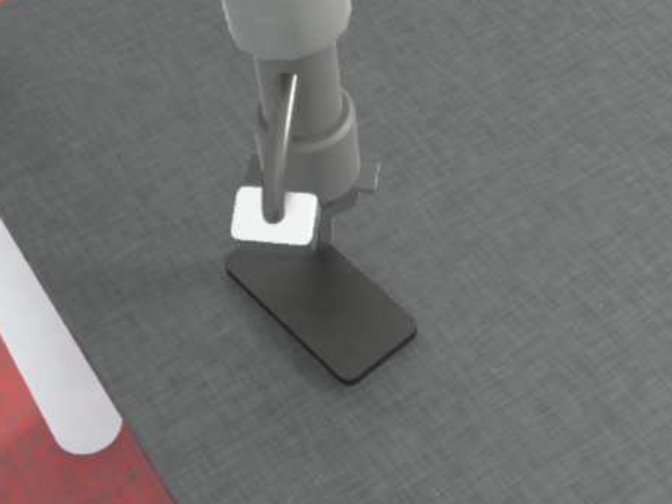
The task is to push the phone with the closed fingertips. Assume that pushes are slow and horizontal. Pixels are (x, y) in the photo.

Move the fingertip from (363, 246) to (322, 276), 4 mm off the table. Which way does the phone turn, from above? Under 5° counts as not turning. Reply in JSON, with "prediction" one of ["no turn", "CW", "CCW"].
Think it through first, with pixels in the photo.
In the photo, it goes mostly left.
The center of mass is at (319, 296).
The push's line passes above the center of mass.
Pushing left, above the center of mass, turns it counterclockwise.
Answer: {"prediction": "CCW"}
